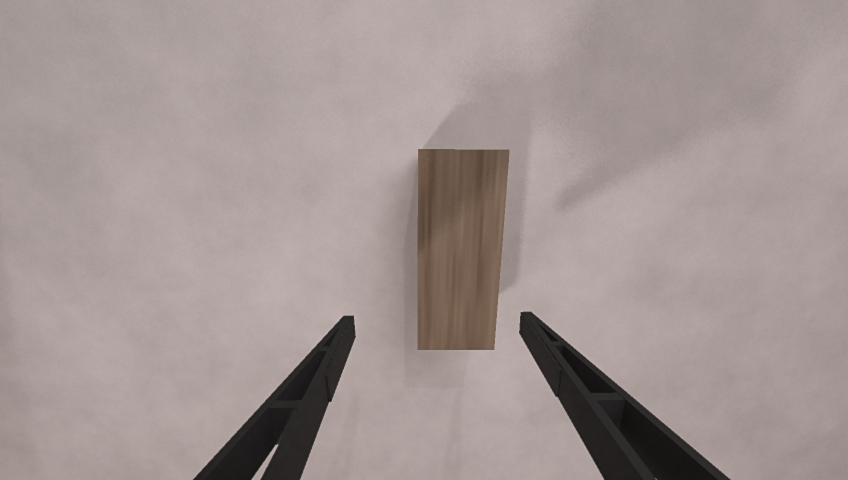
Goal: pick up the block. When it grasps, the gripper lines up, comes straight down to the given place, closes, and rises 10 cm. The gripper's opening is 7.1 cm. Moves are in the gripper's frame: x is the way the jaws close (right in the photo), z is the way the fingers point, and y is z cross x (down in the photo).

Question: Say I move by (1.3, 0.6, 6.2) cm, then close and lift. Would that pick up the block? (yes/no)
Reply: yes

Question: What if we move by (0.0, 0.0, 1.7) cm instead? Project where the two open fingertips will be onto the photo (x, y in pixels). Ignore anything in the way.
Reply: (362, 308) and (508, 304)

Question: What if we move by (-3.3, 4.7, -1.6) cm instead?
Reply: (276, 449) and (446, 445)

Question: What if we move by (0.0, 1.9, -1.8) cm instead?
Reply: (348, 394) and (531, 390)

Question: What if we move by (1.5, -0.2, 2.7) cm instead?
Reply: (394, 293) and (531, 290)
